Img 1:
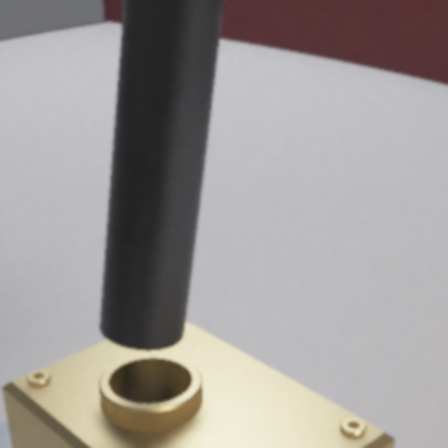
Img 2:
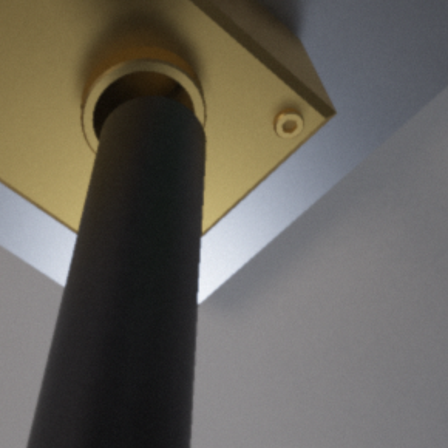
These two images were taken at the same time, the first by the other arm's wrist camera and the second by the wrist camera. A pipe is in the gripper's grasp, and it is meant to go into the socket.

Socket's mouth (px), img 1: (150, 379)
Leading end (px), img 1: (141, 329)
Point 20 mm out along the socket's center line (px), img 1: (145, 278)
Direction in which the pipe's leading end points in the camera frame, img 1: [-0.08, 0.87, 0.48]
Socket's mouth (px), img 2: (143, 119)
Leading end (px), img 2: (152, 144)
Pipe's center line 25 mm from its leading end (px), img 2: (136, 255)
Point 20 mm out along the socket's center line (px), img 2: (151, 189)
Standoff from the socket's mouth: 11 mm
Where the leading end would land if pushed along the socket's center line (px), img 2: (148, 107)
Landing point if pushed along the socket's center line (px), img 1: (144, 385)
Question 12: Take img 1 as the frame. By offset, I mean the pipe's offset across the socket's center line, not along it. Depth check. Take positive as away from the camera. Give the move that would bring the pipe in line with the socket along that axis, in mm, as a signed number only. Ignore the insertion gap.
+2
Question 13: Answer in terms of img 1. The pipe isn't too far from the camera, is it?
No, it isn't.
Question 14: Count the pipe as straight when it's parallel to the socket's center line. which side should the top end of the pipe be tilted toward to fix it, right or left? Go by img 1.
left
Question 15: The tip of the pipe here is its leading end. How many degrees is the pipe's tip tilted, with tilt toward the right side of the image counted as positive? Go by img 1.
-8°
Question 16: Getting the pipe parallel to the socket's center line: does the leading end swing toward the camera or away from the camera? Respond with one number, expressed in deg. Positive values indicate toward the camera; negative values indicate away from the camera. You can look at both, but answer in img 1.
-1
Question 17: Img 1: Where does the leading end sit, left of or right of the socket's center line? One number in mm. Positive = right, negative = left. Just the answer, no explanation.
-1
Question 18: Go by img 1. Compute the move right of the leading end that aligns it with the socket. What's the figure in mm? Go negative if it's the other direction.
+1
